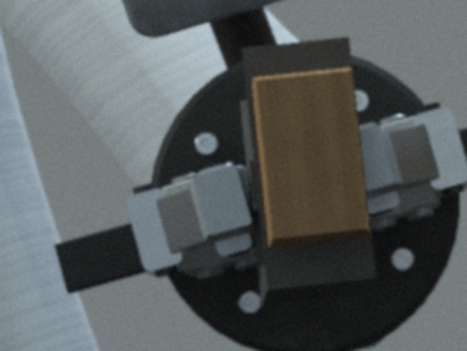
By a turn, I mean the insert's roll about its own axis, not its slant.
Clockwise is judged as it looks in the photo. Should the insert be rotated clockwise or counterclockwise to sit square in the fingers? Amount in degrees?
Counterclockwise, 9 degrees
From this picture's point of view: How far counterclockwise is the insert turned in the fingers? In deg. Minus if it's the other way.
-9
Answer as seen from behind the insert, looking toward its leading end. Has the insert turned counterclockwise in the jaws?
Yes
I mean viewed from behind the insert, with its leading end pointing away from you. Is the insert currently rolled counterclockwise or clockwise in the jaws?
Counterclockwise
